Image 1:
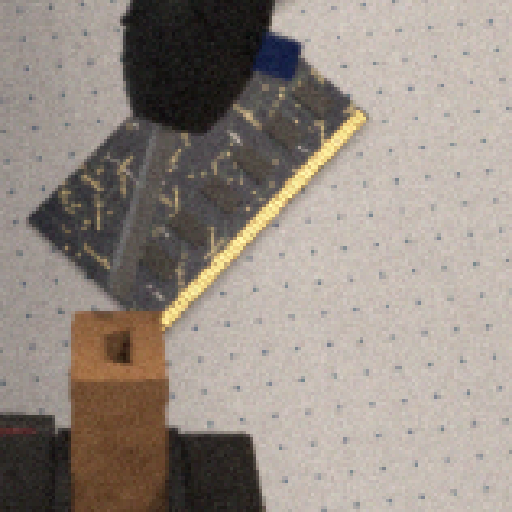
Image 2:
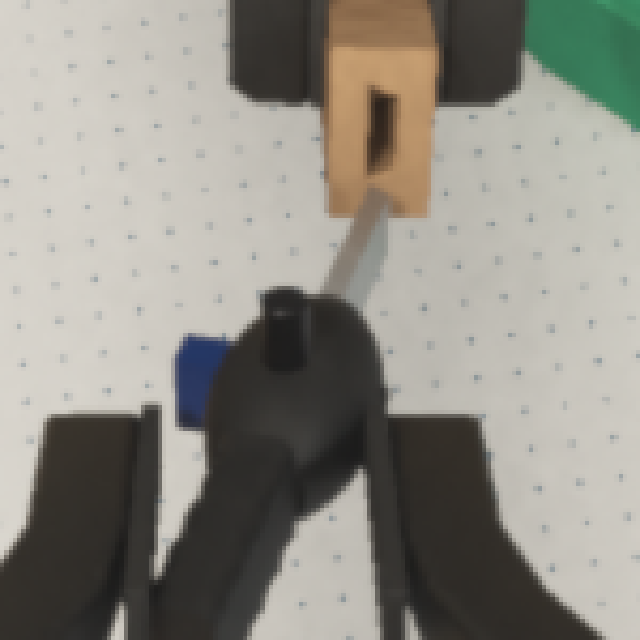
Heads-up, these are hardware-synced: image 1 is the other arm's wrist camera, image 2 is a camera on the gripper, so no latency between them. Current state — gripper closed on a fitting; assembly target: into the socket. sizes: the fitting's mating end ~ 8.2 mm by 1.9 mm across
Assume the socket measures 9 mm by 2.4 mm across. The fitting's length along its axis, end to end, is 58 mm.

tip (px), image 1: (117, 288)
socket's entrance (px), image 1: (117, 344)
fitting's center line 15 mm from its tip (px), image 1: (159, 149)
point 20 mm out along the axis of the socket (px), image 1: (116, 152)
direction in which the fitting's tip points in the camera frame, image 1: [-0.28, 0.91, 0.32]
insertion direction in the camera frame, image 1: [0.01, 0.88, 0.48]
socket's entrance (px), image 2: (381, 134)
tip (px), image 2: (379, 221)
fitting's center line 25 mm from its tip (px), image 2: (305, 385)
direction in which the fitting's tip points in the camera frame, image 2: [0.27, -0.63, 0.73]
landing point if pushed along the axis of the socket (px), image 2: (378, 207)
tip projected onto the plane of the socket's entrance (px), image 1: (117, 315)
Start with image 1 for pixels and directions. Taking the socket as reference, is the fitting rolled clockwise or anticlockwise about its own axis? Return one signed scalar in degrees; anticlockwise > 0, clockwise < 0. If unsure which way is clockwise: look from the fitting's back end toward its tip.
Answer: 0.0
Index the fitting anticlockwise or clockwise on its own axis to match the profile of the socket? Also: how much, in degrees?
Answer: 0.0°
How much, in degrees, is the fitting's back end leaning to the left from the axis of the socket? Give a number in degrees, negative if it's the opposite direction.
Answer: -16.9
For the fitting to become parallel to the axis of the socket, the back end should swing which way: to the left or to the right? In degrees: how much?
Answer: 16.9° left
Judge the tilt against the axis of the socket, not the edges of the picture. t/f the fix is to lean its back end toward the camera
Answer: true
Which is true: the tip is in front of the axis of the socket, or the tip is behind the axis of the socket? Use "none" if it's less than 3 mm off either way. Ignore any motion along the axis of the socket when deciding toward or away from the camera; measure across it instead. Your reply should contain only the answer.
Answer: behind
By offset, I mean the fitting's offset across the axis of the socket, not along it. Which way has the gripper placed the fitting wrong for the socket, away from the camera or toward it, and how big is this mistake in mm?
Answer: Away from the camera, 7 mm.
